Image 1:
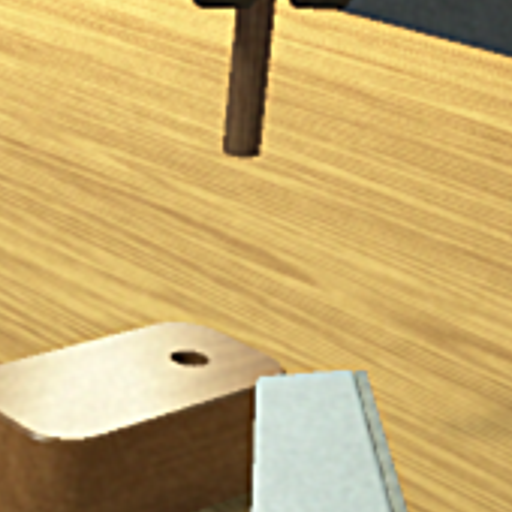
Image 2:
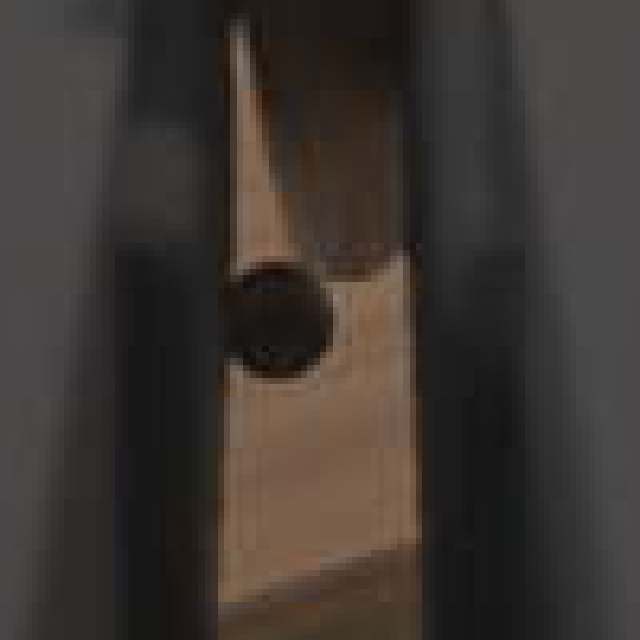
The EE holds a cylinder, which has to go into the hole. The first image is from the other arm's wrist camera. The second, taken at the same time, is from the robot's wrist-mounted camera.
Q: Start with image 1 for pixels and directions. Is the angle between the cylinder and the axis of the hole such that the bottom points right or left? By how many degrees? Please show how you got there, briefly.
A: Bottom at (241, 151)
20 mm back along its center line: (254, 16)
If it were straight, that would be at (257, 15)
The difference has a component of 2.7 px left
At about 7.12 px/mm, that's 2.7 / 7.12 = 0.4 mm
Its top leans asin(0.4 / 20) = 1° that way, so its bottom points right
Answer: Right, 1°
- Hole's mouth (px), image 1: (189, 358)
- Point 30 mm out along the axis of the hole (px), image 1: (211, 170)
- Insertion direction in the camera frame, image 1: [-0.09, 0.94, 0.34]
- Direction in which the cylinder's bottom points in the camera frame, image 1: [-0.07, 0.93, 0.37]
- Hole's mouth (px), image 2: (276, 320)
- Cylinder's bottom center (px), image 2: (345, 215)
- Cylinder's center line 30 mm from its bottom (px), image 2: (323, 23)
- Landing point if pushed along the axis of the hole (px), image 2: (341, 364)
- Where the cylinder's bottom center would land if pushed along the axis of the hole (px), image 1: (215, 362)
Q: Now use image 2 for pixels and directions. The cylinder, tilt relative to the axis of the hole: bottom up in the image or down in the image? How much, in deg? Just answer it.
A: Up, 1°
